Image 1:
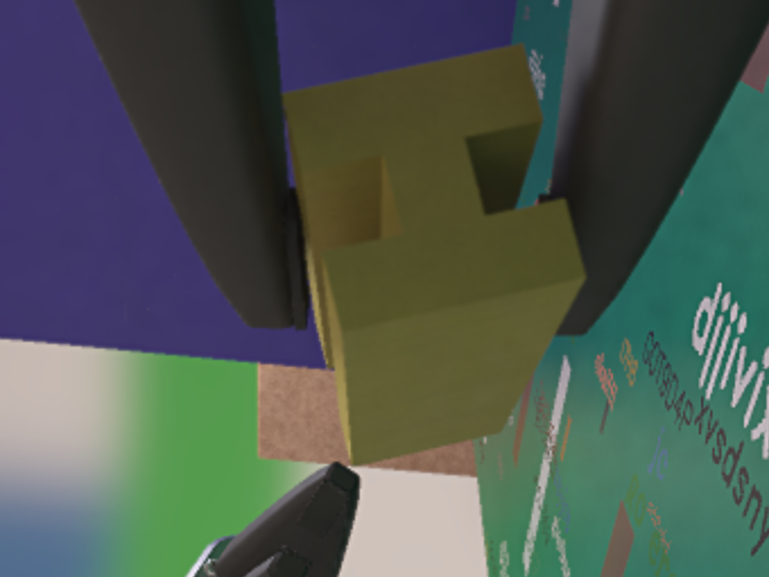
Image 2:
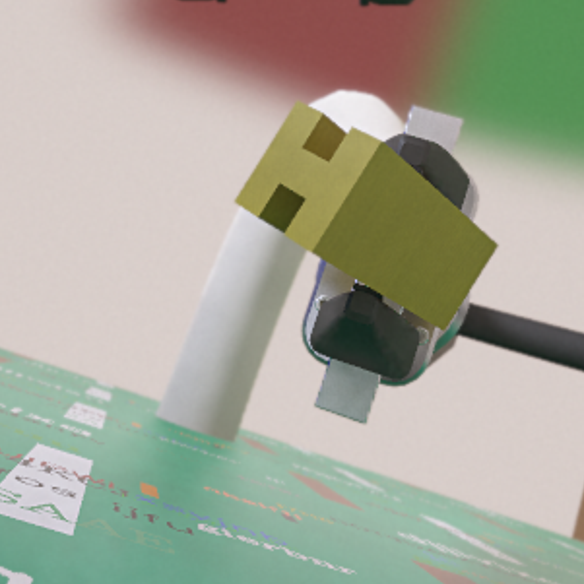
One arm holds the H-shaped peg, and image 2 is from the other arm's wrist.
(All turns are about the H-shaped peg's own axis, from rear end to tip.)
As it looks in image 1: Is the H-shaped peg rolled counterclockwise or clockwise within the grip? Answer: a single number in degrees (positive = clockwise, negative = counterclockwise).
-15
